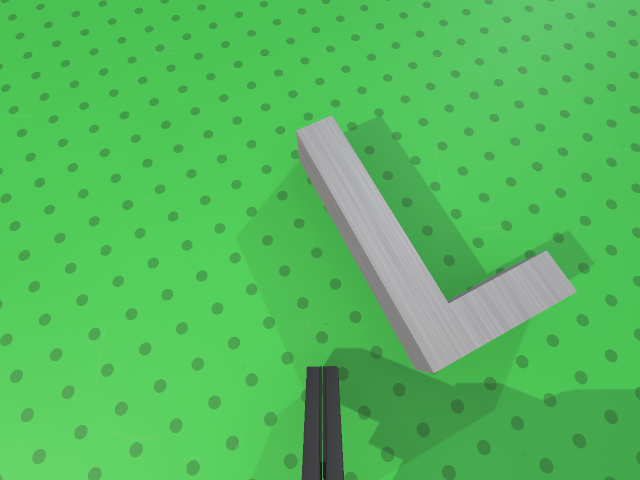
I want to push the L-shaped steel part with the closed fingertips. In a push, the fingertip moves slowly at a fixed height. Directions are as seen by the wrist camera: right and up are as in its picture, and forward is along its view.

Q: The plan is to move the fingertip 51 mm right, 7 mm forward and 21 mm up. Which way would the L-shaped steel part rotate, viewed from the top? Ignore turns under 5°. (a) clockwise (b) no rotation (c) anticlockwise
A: c
